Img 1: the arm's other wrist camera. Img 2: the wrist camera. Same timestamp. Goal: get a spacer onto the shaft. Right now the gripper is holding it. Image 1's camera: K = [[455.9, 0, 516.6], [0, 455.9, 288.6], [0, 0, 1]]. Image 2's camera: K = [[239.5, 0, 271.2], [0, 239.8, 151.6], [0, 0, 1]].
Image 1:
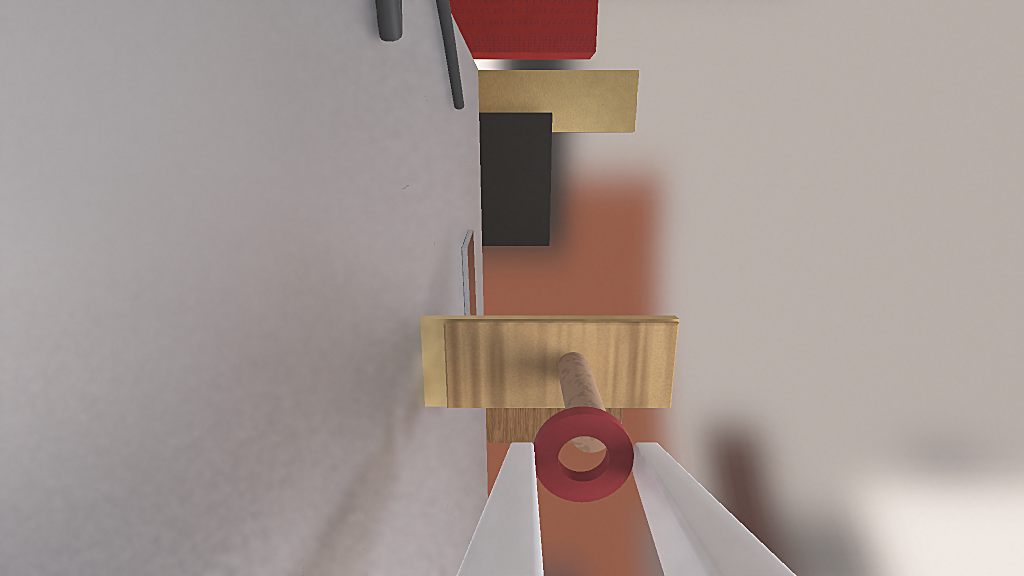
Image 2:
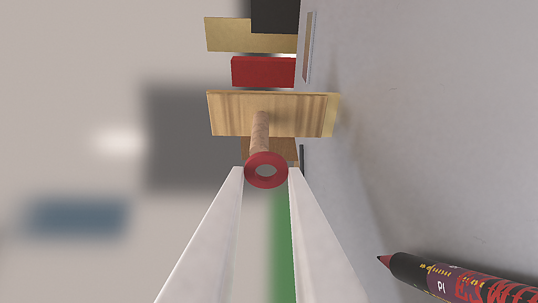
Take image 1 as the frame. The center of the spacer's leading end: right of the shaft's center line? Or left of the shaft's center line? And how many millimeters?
Left, 4.1 mm
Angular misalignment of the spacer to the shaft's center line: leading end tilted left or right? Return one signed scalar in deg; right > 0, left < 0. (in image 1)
0
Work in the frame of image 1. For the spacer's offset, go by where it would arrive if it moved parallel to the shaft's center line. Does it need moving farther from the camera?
Yes.
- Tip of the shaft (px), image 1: (591, 434)
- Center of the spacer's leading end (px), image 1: (581, 449)
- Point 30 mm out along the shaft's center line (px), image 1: (611, 503)
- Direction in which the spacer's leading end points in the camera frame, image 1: [0.00, -0.24, 0.97]
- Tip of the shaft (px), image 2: (258, 153)
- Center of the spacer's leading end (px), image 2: (266, 168)
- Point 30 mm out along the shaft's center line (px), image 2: (257, 185)
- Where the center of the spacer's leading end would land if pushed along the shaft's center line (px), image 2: (266, 156)
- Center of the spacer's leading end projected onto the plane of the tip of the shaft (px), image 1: (576, 426)
